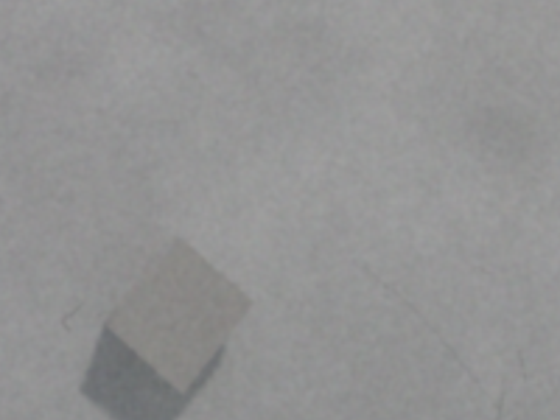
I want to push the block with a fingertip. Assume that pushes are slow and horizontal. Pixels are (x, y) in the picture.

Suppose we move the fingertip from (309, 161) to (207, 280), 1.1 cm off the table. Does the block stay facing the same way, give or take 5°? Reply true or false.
true
